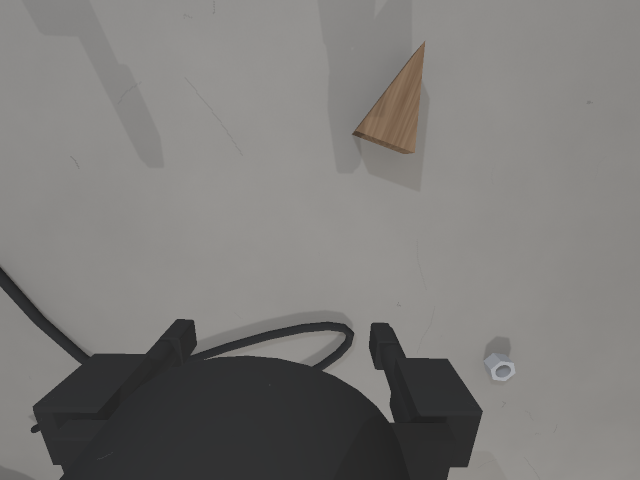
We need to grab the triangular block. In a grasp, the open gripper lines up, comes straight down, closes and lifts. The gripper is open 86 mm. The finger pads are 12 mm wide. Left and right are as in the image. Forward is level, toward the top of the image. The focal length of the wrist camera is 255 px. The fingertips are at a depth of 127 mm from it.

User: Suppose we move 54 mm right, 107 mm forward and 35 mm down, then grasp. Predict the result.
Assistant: It's held firmly, and lifts cleanly.

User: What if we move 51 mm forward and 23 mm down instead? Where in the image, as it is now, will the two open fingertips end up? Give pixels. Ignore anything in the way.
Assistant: [202, 221] and [366, 225]

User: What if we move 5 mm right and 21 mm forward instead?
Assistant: [201, 294] and [383, 298]
